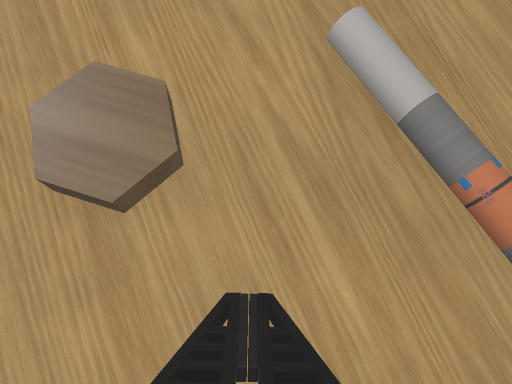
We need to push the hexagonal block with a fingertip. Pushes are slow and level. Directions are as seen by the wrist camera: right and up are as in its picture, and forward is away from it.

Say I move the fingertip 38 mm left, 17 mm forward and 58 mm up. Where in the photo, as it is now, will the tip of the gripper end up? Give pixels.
(137, 113)

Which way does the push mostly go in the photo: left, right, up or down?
up

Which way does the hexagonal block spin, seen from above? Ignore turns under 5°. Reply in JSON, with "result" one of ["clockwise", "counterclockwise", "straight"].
{"result": "counterclockwise"}

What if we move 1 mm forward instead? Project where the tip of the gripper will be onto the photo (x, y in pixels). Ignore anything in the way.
(248, 299)
